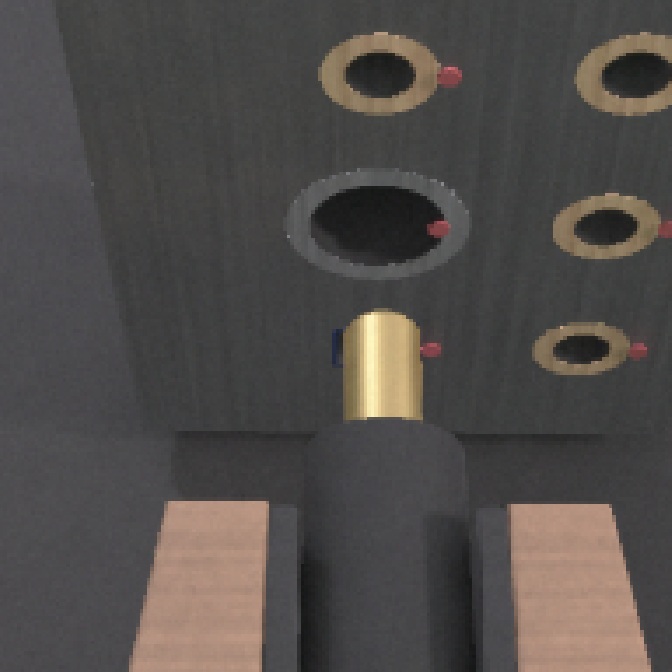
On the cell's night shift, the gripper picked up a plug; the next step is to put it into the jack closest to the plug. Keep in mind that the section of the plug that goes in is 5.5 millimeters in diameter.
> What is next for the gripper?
It's lined up and straight, so push it straight in.

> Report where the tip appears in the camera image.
(382, 324)

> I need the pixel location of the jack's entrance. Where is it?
(380, 74)

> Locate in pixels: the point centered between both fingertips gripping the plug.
(386, 544)

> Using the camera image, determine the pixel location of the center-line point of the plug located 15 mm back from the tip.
(385, 510)

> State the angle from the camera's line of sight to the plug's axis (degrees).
57

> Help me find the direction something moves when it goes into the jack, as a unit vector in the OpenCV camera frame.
[0.02, -0.77, 0.64]

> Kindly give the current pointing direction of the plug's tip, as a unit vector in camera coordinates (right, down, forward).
[0.02, -0.76, 0.65]

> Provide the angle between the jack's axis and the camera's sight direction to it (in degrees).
48

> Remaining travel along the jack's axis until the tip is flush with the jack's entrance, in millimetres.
25 mm

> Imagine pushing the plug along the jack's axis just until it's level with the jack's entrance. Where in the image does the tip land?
(380, 74)
